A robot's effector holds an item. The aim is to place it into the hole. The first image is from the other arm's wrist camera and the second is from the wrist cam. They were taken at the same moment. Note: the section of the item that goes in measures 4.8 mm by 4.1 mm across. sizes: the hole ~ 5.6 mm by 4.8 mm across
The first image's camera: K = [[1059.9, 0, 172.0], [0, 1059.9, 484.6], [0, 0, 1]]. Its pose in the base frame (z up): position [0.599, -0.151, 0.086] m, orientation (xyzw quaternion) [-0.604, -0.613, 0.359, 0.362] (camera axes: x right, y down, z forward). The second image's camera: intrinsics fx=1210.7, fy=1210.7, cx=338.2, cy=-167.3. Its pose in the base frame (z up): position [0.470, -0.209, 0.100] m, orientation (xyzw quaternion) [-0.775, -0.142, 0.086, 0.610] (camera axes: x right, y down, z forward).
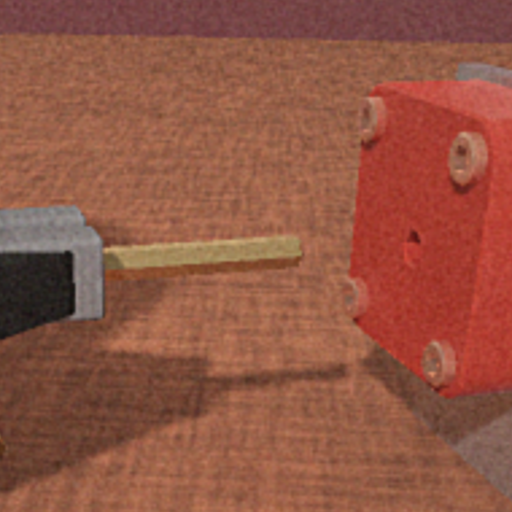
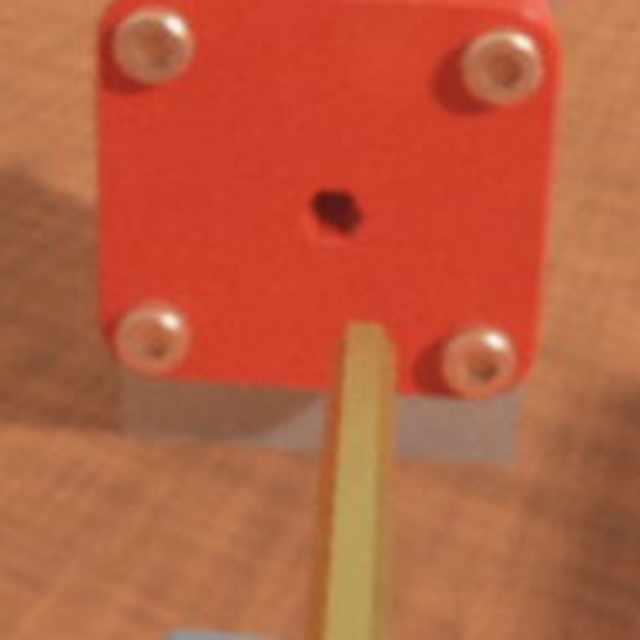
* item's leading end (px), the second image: (363, 344)
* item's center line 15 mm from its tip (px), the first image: (198, 258)
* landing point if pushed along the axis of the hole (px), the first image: (423, 242)
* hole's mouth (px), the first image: (411, 248)
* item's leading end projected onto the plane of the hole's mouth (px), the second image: (371, 201)
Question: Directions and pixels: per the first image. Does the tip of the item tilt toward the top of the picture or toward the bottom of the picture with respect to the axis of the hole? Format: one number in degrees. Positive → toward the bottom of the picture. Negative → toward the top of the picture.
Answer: 0
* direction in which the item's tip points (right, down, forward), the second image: [0.05, -0.24, 0.97]
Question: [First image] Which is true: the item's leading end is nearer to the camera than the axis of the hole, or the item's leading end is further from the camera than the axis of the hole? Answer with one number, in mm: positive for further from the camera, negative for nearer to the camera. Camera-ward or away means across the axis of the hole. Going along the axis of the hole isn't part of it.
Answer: -3.9
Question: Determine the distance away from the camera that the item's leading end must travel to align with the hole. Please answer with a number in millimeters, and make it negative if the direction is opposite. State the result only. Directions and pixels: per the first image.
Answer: 3.9
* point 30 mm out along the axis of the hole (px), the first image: (224, 261)
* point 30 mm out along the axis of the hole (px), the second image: (305, 461)
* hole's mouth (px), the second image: (332, 216)
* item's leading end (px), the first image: (297, 251)
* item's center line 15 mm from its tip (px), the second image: (355, 500)
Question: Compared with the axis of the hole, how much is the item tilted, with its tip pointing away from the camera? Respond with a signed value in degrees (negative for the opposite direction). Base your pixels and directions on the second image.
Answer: 0
